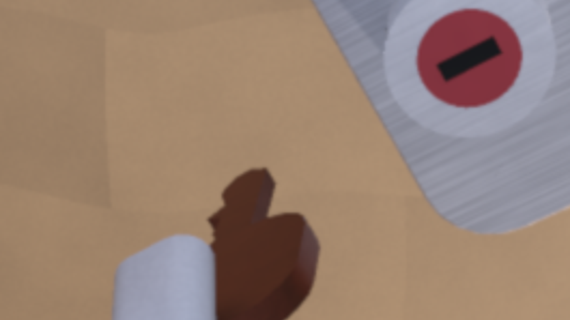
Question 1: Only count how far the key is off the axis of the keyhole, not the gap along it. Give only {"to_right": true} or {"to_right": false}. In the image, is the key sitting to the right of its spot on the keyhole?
{"to_right": false}
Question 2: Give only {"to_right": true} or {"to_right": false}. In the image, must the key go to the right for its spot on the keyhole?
{"to_right": true}
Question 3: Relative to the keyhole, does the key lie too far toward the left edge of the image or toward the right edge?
It lies too far toward the left edge.
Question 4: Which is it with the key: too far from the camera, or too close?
Too far from the camera, 21 mm.
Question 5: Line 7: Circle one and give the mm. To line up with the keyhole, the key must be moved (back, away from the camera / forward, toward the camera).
Forward, toward the camera, 21 mm
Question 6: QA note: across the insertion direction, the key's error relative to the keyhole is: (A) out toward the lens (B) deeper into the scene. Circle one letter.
B
